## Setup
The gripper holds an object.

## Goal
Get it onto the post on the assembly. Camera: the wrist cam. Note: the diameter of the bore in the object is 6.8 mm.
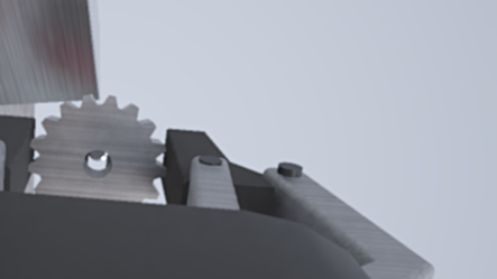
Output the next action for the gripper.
It's lined up and straight, so guide it straight on.
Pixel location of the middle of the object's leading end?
(98, 156)
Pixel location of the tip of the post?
(97, 151)
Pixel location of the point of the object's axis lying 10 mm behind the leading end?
(97, 161)
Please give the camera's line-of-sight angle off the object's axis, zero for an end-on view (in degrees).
7
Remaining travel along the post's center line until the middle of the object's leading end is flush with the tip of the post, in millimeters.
Unclear from nearly end-on: about 7 to 24 mm. A look from the side would settle it.
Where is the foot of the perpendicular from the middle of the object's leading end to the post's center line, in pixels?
(97, 155)
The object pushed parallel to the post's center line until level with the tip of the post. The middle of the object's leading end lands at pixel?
(98, 152)
